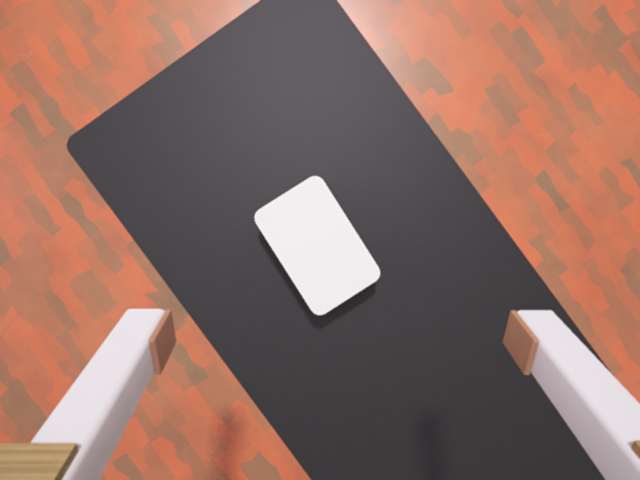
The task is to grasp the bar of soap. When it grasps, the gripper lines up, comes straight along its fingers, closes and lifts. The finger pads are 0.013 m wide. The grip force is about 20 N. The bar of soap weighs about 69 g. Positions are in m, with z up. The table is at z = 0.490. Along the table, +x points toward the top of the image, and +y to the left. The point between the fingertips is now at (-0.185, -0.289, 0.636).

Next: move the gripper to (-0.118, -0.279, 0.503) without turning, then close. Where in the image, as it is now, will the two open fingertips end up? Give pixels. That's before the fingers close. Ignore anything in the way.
(227, 180) and (391, 181)

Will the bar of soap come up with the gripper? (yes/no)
no

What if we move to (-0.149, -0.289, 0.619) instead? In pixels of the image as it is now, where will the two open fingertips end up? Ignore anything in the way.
(190, 214) and (483, 217)

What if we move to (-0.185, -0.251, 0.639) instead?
(45, 328) and (389, 328)

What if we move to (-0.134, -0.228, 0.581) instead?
(80, 187) and (316, 190)

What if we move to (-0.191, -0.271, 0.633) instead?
(119, 343) and (446, 343)

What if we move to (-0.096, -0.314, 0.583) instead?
(270, 104) and (503, 107)

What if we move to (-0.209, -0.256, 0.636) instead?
(69, 400) and (405, 399)

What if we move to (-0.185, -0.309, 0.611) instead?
(247, 312) and (524, 313)

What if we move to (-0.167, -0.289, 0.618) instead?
(191, 264) and (482, 266)
